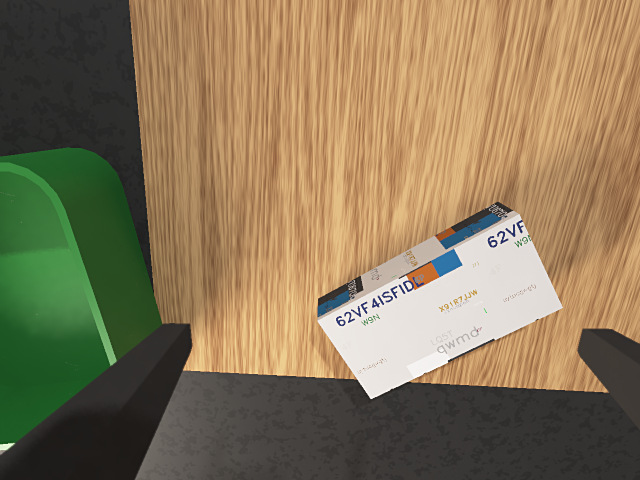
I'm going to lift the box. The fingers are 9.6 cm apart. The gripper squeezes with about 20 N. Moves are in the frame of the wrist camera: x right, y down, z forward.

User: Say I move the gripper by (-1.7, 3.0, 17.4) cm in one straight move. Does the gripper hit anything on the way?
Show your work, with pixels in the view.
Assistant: Path of the gripper's tip: (384, 337) to (318, 320)
Height above the table: 17.8 cm to 2.4 cm
After 16.9 cm, a finger hits the box at (393, 317).
Answer: Yes.

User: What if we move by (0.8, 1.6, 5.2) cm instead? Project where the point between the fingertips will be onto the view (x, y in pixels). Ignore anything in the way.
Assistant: (385, 345)

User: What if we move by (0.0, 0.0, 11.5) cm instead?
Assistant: (350, 285)

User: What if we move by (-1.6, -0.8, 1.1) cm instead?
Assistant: (319, 298)

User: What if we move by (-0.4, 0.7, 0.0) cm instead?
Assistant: (370, 363)
